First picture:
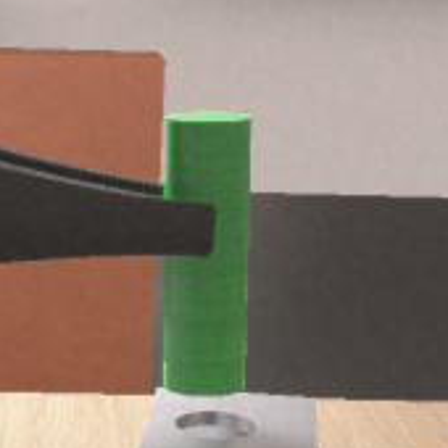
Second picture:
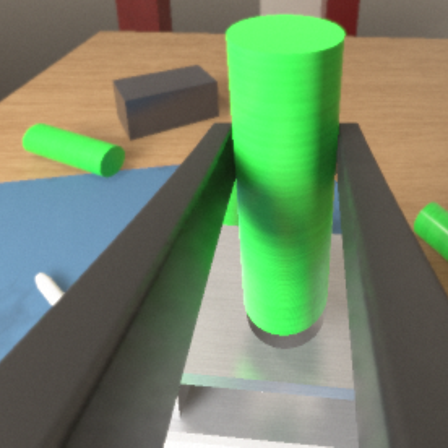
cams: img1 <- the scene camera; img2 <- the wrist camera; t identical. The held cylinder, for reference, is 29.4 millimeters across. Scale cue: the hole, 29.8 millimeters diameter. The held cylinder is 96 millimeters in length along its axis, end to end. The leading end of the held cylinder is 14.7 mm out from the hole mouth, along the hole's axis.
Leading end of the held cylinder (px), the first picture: (204, 385)
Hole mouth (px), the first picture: (215, 424)
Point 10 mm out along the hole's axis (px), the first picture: (216, 398)
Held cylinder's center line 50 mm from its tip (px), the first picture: (206, 249)
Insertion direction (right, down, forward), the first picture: [-0.03, 0.94, 0.33]
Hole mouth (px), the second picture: (286, 306)
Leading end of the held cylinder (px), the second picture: (286, 290)
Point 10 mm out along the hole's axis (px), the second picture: (287, 287)
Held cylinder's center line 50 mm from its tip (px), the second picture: (286, 177)
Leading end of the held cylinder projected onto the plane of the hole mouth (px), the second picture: (284, 319)
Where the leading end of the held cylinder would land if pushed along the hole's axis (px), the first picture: (202, 423)
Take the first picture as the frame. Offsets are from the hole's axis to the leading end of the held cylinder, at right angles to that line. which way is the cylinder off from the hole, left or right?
left
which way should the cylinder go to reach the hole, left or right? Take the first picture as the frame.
right
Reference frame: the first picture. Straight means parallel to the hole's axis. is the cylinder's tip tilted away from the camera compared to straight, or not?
no
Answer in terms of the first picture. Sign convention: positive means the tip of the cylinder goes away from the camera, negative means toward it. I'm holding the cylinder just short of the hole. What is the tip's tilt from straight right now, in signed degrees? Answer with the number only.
-2
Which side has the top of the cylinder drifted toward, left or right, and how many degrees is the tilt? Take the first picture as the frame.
Left, 2°
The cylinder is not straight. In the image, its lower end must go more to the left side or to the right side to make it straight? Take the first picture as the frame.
left
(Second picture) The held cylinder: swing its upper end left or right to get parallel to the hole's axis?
Right
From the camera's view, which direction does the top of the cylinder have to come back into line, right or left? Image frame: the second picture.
Right
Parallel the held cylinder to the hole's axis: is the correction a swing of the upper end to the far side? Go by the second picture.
Yes
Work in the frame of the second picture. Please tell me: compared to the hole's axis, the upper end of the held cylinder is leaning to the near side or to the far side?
Near side
